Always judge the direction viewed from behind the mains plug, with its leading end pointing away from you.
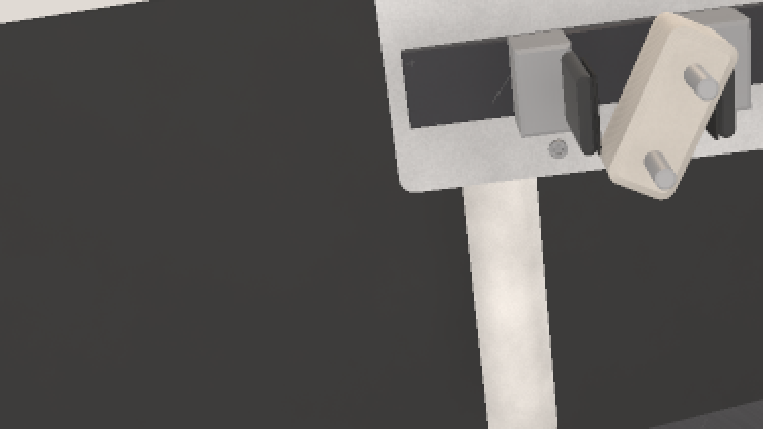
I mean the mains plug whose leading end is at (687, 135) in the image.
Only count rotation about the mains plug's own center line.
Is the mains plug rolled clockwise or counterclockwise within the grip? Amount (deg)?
Counterclockwise, 28°

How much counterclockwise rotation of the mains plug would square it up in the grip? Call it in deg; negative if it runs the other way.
-28
